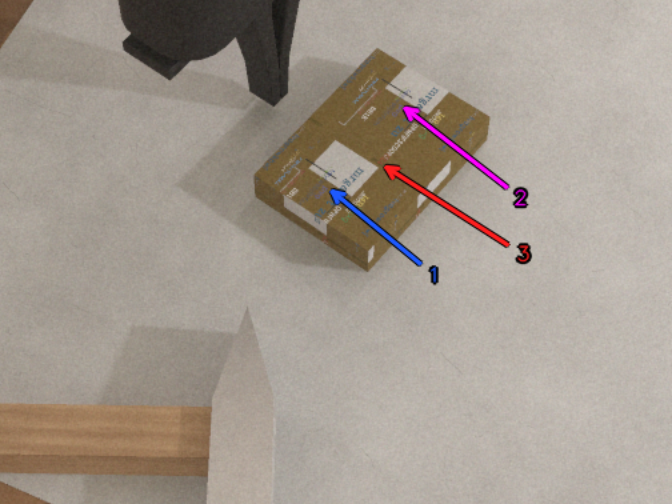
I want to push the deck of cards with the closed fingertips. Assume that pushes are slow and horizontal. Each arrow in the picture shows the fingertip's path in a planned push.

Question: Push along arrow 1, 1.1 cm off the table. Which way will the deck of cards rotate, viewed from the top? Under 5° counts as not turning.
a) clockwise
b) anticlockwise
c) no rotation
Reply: a
